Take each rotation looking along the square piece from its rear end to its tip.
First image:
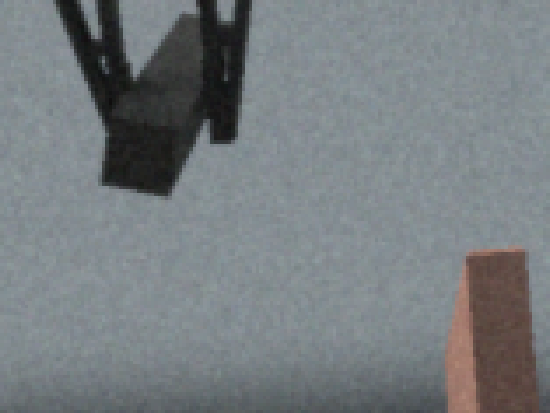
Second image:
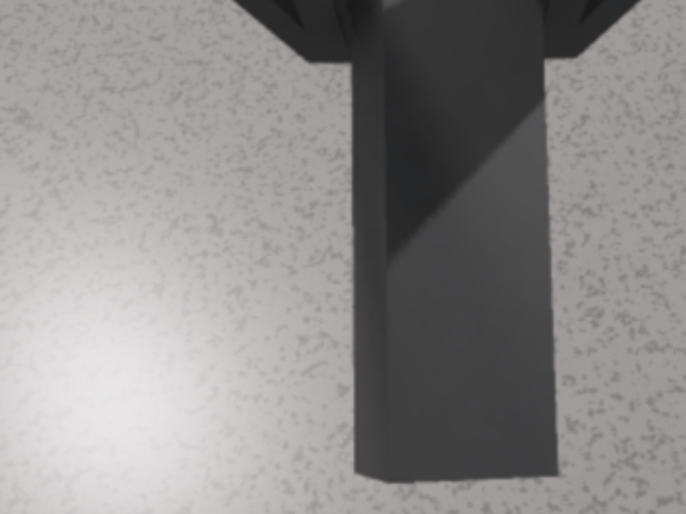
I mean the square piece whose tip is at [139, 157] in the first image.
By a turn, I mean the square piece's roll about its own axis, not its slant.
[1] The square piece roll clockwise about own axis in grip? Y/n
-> no
